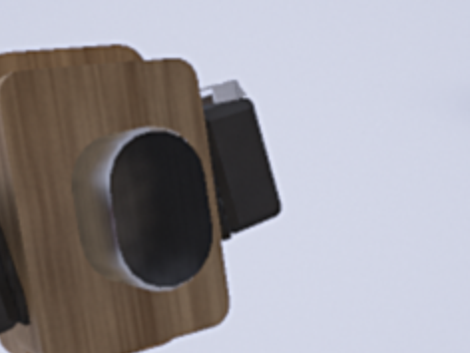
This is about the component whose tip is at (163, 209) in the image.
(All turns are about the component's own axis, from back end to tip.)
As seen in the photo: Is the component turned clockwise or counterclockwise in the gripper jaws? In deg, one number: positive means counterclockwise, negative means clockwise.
-9
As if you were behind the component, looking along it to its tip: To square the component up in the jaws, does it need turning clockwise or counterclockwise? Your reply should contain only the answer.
clockwise
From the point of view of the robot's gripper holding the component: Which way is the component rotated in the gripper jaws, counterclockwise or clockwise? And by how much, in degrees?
9° counterclockwise
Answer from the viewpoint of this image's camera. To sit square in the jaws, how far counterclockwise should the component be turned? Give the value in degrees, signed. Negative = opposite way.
9
